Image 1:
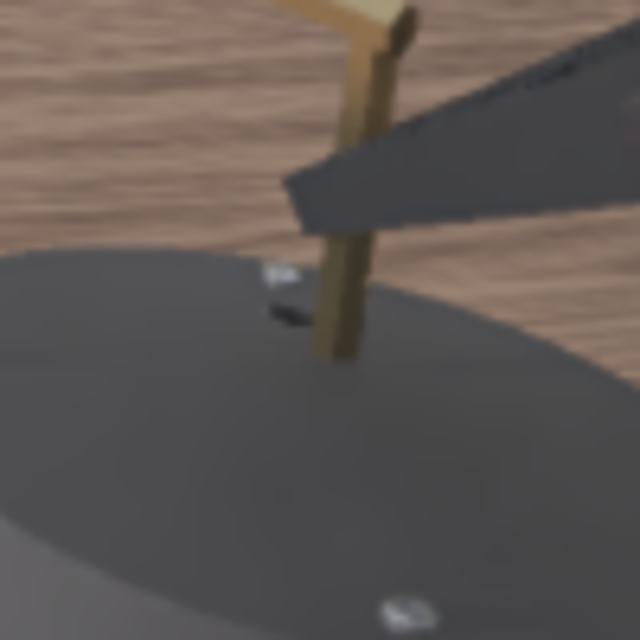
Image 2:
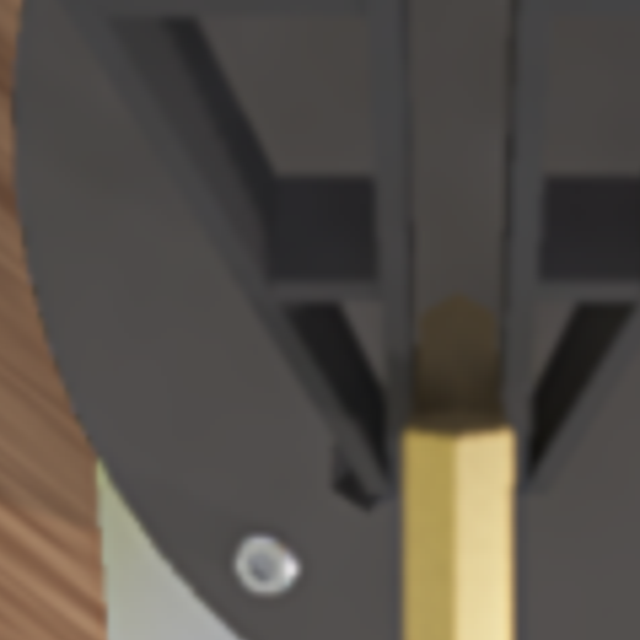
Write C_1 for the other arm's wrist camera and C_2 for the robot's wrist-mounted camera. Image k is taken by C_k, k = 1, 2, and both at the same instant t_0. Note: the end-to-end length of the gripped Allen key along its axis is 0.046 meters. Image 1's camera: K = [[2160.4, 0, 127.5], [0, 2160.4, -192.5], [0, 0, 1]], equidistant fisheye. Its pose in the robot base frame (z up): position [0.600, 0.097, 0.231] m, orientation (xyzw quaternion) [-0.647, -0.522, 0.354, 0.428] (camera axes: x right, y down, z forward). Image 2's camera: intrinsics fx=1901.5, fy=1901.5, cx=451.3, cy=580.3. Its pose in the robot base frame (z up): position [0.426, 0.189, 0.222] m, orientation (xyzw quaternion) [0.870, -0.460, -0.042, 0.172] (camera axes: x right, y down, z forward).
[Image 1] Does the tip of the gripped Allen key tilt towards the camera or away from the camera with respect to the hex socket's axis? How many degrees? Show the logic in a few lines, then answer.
If it were straight, the gripped Allen key would be seen about 69° from end-on
It's seen about 57° from end-on
Its rear end leans 69 - 57 = 12° towards the camera, so its tip points away from the camera
So: away, 12 deg

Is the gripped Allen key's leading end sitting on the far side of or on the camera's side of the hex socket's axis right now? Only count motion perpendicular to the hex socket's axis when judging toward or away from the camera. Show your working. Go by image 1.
Image 1: tip at (335, 350), hex socket at (292, 315)
Image 2: tip at (458, 333), hex socket at (365, 470)
Let g be the gap along the axis, d the offset away from image 1's camera, and s the offset to the right in image 1
s ≈ 6.0 mm
In image 1 it looks -2.7 mm out along the axis: 0.94 g + 0.35 d = -2.7
In image 2 it looks -12.4 mm out along the axis: 0.4 g + 0.89 d - 0.23 s = -12.4
Solving: g = 2.1 mm, d = -13.3 mm
So: camera's side

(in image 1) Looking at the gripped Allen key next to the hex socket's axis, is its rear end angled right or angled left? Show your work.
Tip at (335, 350)
30 mm back along its center line: (365, 124)
If it were straight, that would be at (397, 109)
The difference has a component of 27.7 px left
At about 8.98 px/mm, that's 27.7 / 8.98 = 3.1 mm
Its rear end leans asin(3.1 / 30) = 6° that way, so its tip points right
So: left

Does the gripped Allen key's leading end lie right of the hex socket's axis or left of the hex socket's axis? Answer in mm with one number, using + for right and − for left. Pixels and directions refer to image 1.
6.0

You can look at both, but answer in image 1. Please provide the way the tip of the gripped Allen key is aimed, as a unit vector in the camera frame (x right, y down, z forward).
[-0.07, 0.94, 0.34]

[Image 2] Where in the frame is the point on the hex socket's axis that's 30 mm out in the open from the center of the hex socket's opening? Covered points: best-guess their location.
(237, 596)

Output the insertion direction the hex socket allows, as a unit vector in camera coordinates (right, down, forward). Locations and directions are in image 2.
[0.24, -0.33, 0.91]

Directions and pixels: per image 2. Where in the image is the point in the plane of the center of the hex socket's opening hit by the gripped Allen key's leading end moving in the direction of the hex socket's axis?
(464, 327)

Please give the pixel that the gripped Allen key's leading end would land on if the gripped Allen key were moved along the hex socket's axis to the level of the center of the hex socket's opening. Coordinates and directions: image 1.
(330, 366)

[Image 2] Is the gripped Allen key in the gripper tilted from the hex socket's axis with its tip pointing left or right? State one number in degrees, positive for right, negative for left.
-14

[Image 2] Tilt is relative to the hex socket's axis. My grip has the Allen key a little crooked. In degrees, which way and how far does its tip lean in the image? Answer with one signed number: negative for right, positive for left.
14°
